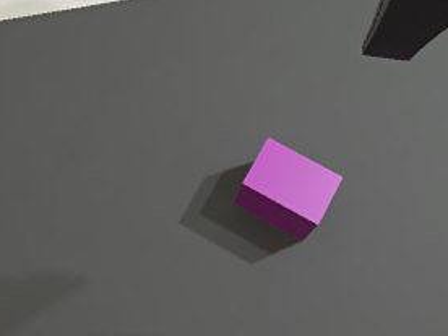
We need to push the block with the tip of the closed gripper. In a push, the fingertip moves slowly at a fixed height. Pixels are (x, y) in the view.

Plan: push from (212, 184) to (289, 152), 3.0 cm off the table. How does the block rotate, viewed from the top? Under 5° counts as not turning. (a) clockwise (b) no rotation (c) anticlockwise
a
